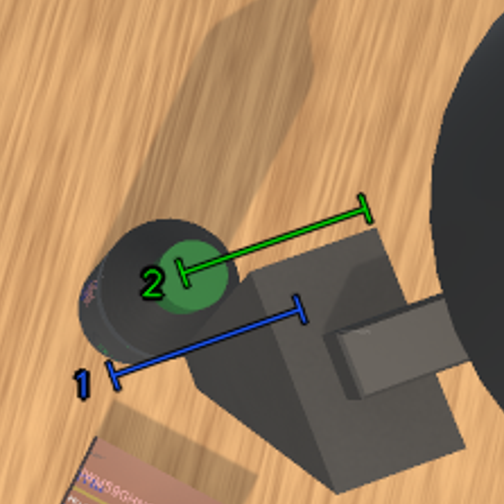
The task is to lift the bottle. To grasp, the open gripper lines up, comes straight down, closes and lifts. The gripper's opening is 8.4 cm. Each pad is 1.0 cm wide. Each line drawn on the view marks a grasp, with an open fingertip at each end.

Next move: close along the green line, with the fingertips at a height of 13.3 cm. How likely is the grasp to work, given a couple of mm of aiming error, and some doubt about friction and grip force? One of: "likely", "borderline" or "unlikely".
unlikely
